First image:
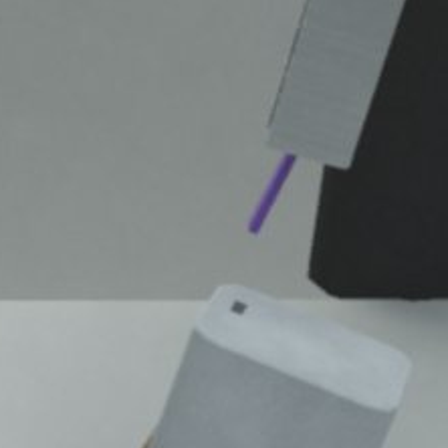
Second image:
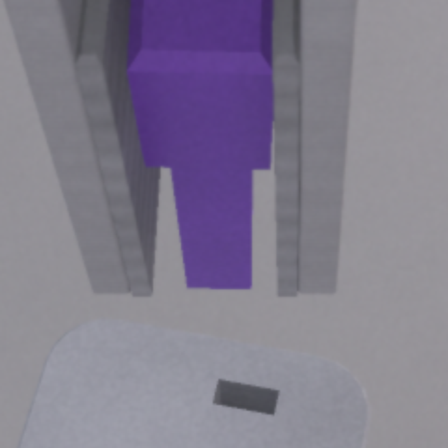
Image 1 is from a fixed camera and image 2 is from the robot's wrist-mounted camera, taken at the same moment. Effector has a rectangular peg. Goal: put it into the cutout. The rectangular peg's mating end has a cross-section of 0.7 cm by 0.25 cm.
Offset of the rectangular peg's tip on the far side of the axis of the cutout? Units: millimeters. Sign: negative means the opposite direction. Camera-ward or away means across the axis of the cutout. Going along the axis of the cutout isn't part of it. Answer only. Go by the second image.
+4.3
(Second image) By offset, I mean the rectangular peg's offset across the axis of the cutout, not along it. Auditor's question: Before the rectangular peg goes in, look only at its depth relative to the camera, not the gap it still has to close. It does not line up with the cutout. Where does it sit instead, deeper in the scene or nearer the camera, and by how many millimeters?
Deeper in the scene, 4.3 mm
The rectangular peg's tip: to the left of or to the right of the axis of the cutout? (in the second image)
Left
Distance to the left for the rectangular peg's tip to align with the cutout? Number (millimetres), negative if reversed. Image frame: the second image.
-2.0
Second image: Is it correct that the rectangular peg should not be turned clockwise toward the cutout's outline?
No
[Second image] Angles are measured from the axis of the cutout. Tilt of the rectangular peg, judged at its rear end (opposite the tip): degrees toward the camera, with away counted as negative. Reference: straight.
7.1°
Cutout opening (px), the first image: (238, 307)
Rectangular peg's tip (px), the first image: (252, 228)
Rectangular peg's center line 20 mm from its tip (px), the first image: (287, 161)
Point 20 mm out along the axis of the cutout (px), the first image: (263, 240)
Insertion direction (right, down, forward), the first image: [-0.32, 0.84, 0.44]
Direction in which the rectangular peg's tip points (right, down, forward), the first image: [-0.44, 0.81, 0.39]
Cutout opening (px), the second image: (246, 397)
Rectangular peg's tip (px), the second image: (219, 278)
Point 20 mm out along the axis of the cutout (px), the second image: (241, 325)
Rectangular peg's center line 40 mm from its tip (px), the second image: (206, 70)
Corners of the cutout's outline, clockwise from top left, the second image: (218, 378), (279, 390), (274, 415), (212, 403)
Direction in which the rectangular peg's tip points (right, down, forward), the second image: [-0.04, 0.29, 0.96]
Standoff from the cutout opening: 23.2 mm
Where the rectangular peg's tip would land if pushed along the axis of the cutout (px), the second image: (228, 367)
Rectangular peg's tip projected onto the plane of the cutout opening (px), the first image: (223, 306)
